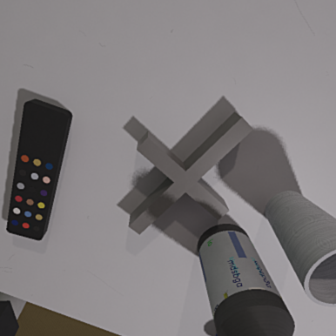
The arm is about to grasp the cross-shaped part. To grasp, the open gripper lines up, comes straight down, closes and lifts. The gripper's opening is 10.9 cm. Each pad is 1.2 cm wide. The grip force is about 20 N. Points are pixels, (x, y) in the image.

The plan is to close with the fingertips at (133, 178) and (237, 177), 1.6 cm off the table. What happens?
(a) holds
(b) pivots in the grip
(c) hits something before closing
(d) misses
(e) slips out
a
